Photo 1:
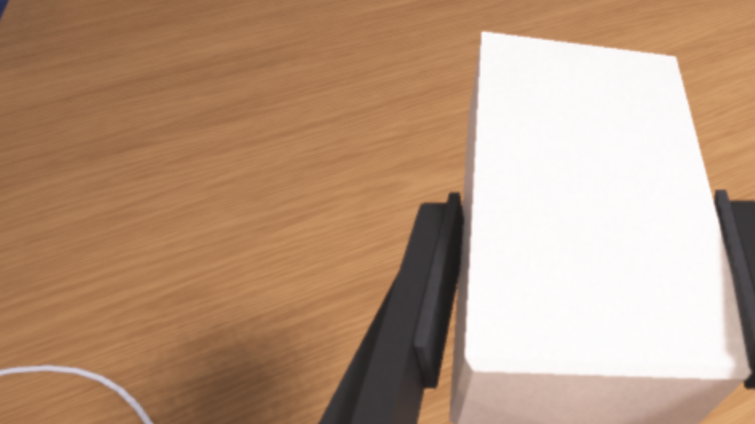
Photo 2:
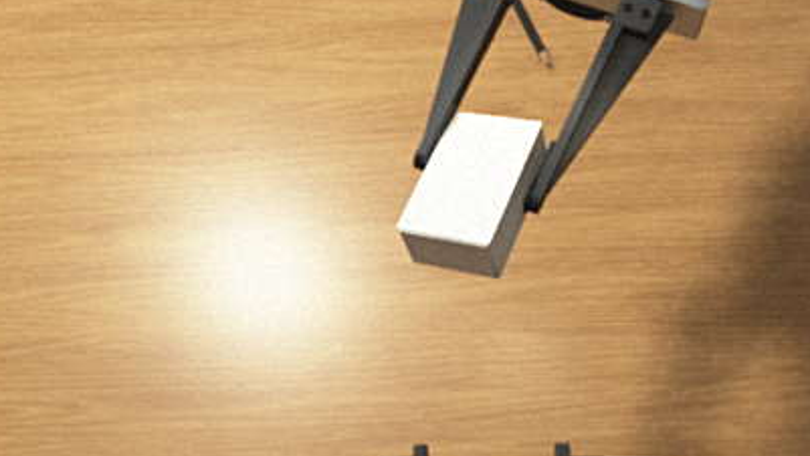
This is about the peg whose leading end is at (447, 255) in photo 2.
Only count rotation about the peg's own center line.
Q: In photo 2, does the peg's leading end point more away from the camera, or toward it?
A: Toward

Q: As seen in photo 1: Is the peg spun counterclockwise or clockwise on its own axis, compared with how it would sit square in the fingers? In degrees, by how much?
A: 14° clockwise
